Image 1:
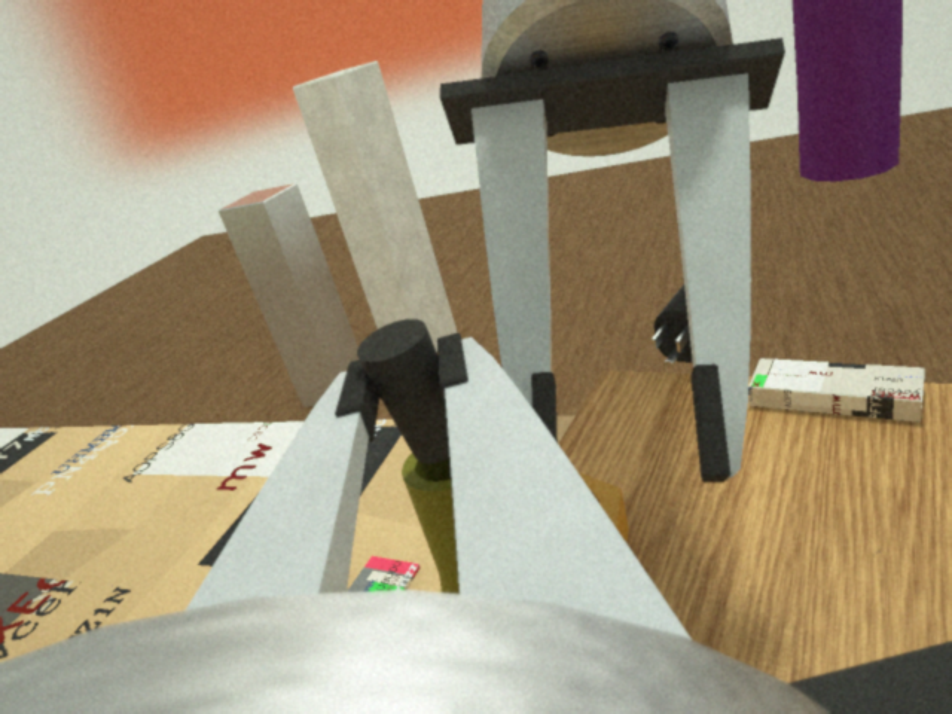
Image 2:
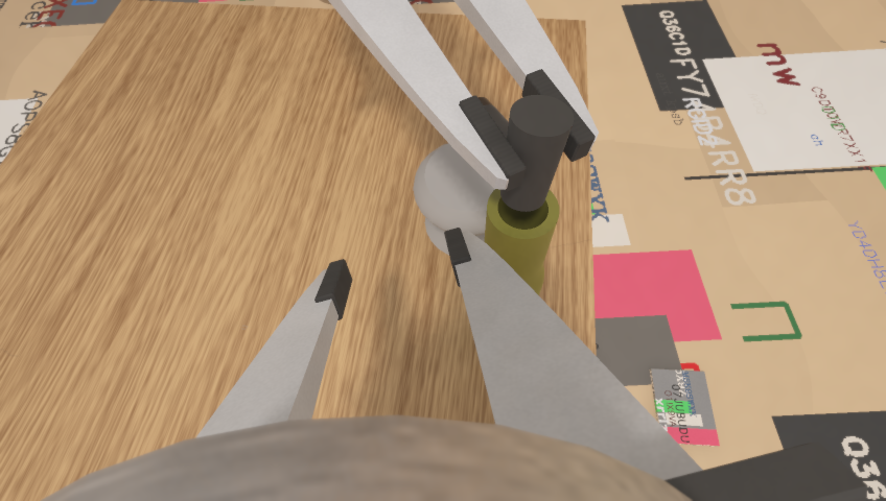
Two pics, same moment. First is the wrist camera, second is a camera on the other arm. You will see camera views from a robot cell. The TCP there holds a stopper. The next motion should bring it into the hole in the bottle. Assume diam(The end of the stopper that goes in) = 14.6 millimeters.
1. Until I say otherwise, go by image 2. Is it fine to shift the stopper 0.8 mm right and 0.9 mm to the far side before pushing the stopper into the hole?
Not yet. That move goes the wrong way. Swing the stopper's upper end 6.0 deg to the near side, pivoting on its bottom. Shift the stopper 0.8 mm right and 0.9 mm to the near side. Then slide it straight in.
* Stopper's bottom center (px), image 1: (440, 443)
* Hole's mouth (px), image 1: (446, 460)
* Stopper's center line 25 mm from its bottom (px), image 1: (398, 354)
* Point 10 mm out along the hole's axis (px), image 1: (435, 425)
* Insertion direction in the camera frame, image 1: [0.25, 0.86, 0.44]
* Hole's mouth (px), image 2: (523, 208)
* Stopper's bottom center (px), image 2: (522, 194)
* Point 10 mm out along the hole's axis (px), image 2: (527, 188)
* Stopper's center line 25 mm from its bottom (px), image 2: (538, 127)
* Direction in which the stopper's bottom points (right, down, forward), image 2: [-0.02, 0.56, 0.83]
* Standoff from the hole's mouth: 5.8 mm
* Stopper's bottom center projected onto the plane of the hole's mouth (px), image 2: (520, 205)
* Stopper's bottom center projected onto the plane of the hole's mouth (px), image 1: (447, 463)
